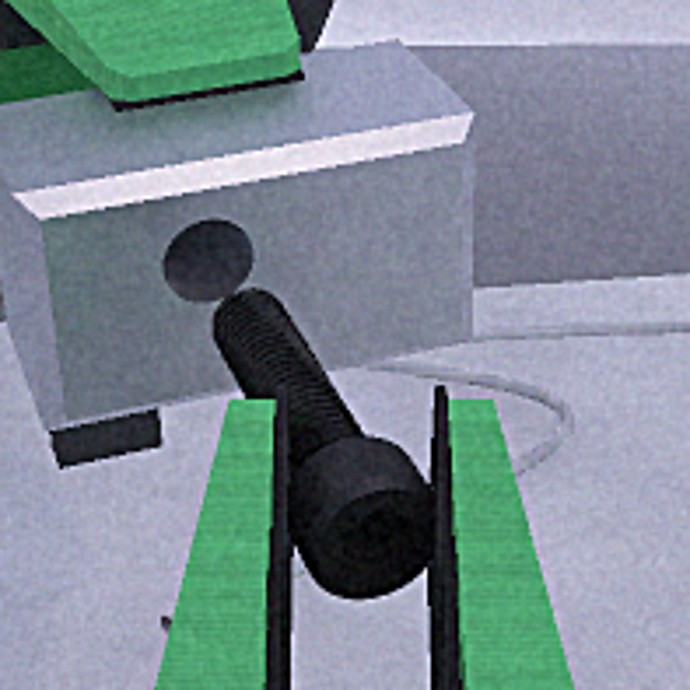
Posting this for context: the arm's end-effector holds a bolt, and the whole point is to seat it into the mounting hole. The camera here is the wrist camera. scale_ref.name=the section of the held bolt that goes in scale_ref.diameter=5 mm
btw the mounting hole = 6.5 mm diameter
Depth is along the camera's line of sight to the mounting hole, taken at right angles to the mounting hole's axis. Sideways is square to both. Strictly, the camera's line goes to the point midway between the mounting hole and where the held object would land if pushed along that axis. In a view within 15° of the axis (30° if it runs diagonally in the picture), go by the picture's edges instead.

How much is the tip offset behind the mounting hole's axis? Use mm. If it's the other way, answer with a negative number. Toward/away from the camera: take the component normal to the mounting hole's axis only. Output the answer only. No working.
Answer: -1.3
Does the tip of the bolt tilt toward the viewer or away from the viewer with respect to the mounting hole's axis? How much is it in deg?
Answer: Away, 1°
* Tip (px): (247, 320)
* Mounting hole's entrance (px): (208, 261)
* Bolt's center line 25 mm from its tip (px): (377, 542)
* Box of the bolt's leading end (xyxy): [210, 287, 283, 353]
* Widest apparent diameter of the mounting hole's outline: 94 px
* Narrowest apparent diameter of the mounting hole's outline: 80 px
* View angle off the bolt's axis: 32°
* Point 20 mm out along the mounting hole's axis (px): (298, 411)
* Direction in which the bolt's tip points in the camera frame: [-0.30, -0.45, 0.84]
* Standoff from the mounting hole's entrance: 10.8 mm
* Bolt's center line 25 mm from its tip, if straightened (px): (384, 549)
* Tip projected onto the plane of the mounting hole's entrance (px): (202, 245)
